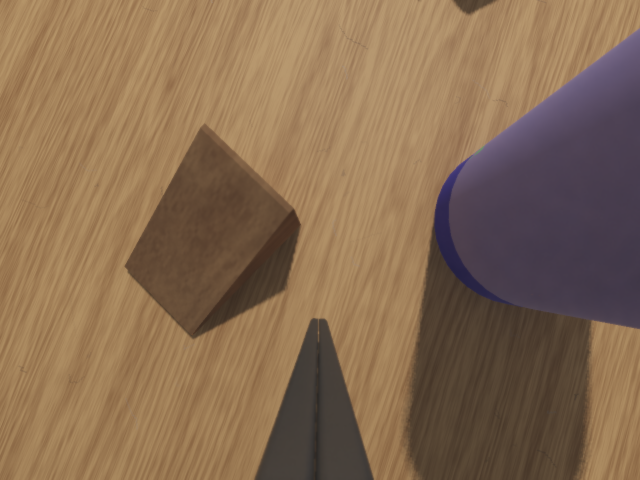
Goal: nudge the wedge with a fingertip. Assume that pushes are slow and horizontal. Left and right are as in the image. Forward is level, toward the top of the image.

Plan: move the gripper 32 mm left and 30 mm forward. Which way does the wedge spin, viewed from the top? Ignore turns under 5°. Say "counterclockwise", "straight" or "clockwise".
straight
